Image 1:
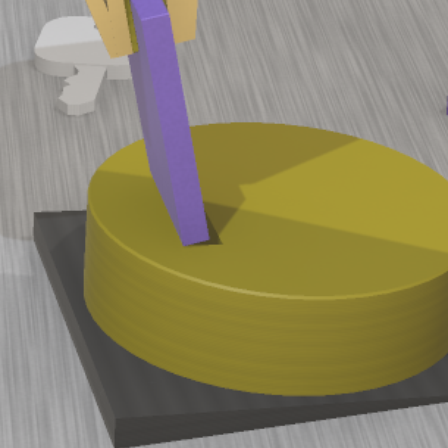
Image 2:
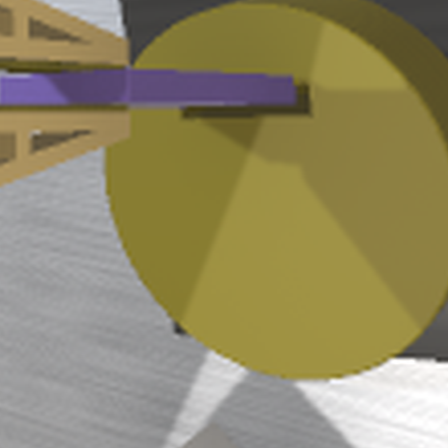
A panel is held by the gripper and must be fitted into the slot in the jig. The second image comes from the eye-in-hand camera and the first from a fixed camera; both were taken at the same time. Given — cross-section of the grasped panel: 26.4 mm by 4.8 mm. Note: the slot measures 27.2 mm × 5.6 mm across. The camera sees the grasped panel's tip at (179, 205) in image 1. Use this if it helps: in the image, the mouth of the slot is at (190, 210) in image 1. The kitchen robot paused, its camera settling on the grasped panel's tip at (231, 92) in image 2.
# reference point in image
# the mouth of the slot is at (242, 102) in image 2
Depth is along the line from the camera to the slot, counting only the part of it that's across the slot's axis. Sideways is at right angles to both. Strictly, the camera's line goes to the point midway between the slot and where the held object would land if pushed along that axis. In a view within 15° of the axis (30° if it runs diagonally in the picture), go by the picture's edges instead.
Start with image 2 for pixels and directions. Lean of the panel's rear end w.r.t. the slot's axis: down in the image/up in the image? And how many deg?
14° up
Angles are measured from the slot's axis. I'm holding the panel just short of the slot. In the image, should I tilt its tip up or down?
Up
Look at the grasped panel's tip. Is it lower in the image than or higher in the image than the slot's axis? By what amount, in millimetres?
2.6 mm higher
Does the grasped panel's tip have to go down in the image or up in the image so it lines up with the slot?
Down
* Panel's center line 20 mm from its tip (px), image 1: (161, 112)
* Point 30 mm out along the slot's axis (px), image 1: (201, 58)
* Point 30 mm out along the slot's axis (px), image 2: (155, 145)
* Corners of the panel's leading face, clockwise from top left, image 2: (173, 81), (294, 75), (295, 103), (173, 107)
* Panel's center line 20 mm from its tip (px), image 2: (164, 90)
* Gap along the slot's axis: 1.6 mm
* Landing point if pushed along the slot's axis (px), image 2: (235, 90)
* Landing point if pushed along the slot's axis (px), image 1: (178, 213)
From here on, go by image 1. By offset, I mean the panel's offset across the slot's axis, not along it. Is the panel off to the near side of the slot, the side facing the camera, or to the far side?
near
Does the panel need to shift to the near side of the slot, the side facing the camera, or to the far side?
far
